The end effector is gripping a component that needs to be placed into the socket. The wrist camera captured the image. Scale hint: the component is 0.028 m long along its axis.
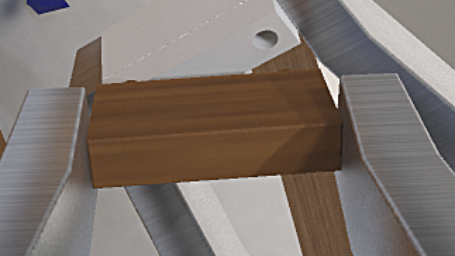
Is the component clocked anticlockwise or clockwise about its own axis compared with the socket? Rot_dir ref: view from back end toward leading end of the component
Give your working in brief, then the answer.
Across its leading end, its midline runs from [120, 90] to [296, 77]
Matched to the socket, that would run from [136, 128] to [282, 37]
So it's rolled about 31° clockwise
Final answer: clockwise
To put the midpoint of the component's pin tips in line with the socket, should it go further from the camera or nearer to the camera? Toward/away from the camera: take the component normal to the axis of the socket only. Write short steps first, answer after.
Leading end at [208, 83], socket at [199, 75]
Gap along the axis ≈ 1.3 mm
Pushed straight in, it lands at [207, 79]
Its miss has a component of 5.2 px further from the camera
Scale that way ≈ 3.48 px/mm
Offset = 5.2 / 3.48 = 1.5 mm
Final answer: nearer
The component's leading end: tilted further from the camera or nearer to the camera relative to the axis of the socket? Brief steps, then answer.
If it were straight, the component would be seen about 45° from end-on
It's seen about 26° from end-on
Its back end leans 45 - 26 = 19° nearer to the camera, so its leading end points further from the camera
Final answer: further
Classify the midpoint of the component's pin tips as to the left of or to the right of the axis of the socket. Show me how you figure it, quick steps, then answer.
Leading end at [208, 83], socket at [199, 75]
Gap along the axis ≈ 1.3 mm
Pushed straight in, it lands at [207, 79]
Its miss has a component of 7.5 px to the right
Scale that way ≈ 4.9 px/mm
Offset = 7.5 / 4.9 = 1.5 mm
Final answer: right
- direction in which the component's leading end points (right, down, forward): [-0.04, -0.40, 0.91]
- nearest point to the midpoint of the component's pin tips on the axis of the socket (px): [200, 79]
